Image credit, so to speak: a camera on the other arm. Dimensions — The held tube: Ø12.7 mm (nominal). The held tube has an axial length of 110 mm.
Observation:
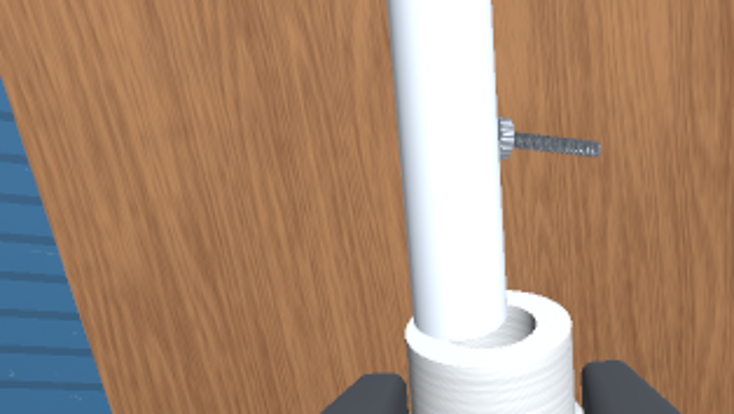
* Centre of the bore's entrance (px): (488, 325)
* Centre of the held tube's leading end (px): (460, 314)
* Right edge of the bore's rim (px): (536, 321)
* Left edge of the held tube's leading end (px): (413, 318)
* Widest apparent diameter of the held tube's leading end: 94 px
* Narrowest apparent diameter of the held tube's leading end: 48 px
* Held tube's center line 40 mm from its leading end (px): (440, 23)
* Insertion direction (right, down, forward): [0.05, 0.98, 0.18]
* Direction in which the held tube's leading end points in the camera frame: [0.05, 0.97, 0.26]
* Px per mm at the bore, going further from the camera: 3.4
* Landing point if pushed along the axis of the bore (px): (460, 323)
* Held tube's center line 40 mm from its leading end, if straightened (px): (441, 19)
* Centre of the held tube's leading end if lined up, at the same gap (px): (487, 316)

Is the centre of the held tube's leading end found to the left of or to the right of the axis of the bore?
Left

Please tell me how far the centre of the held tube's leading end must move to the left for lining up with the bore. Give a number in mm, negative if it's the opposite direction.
-3.7

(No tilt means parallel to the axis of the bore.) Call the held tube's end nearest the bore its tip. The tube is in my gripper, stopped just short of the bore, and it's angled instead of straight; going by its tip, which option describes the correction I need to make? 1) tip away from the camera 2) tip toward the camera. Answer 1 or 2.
2

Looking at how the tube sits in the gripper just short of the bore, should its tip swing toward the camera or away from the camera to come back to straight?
Its tip should swing 5° toward the camera.

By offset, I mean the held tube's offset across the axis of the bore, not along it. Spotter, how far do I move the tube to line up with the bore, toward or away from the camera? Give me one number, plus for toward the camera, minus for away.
+1.2 mm

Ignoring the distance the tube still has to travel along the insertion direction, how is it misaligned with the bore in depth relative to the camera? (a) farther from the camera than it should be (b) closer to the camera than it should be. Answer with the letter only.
a
